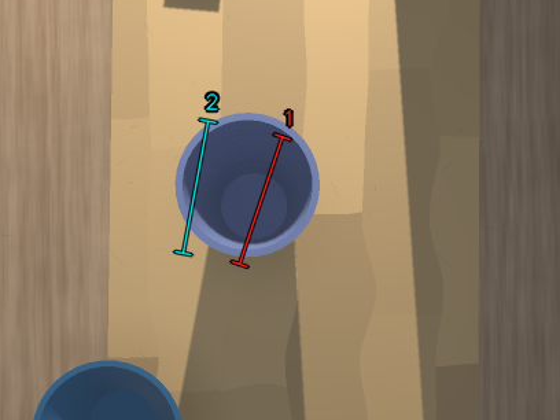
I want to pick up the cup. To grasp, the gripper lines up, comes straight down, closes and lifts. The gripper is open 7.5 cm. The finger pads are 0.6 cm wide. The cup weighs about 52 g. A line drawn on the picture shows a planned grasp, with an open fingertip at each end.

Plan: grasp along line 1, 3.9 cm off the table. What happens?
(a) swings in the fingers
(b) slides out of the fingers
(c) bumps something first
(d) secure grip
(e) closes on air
d
